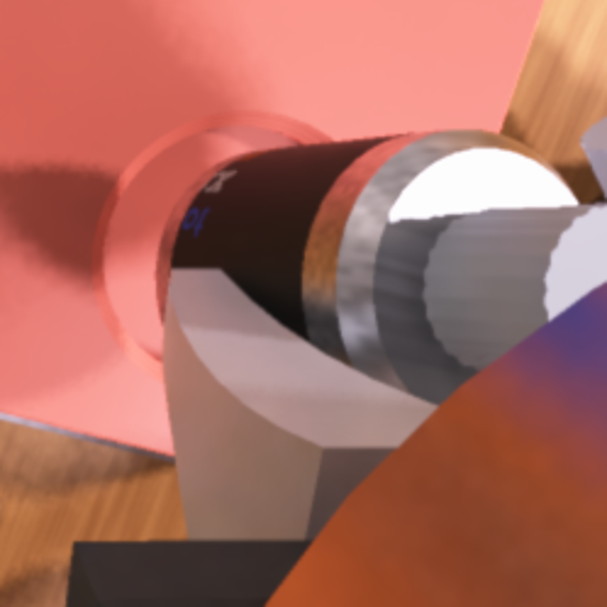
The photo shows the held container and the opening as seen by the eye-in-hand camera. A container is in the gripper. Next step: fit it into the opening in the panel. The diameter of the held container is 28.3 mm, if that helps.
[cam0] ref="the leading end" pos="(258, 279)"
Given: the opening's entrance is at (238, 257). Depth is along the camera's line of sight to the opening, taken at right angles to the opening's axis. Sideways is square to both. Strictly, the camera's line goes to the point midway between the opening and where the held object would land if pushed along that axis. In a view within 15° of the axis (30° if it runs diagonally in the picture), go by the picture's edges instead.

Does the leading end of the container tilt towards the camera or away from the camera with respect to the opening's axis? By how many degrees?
8.2° towards
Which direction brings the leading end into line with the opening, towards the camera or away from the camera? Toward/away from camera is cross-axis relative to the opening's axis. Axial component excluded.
away
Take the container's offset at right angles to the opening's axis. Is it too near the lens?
Yes
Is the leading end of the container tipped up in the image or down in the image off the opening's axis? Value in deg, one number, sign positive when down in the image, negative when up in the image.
+15.1
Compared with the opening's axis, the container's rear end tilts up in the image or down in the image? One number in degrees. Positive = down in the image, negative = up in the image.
-15.1
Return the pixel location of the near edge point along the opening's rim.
(123, 201)
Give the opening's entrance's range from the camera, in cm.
16.4 cm
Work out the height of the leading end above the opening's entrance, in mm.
13.0
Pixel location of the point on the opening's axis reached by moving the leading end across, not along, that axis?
(285, 280)
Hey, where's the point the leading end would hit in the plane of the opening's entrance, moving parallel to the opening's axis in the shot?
(213, 257)
